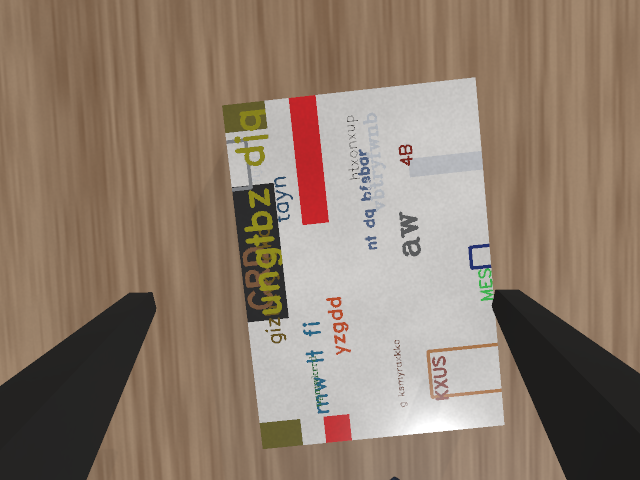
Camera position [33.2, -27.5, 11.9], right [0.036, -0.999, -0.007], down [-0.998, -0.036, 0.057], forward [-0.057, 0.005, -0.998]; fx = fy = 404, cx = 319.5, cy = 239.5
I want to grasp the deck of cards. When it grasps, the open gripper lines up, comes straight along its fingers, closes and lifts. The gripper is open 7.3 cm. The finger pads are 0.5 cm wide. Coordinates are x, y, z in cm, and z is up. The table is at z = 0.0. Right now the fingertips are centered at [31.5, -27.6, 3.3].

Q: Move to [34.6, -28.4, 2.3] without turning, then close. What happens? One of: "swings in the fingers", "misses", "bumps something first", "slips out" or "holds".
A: misses

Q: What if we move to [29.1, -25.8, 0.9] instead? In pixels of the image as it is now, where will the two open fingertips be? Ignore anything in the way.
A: [124, 364] and [388, 362]

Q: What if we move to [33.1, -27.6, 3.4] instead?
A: [153, 225] and [499, 222]
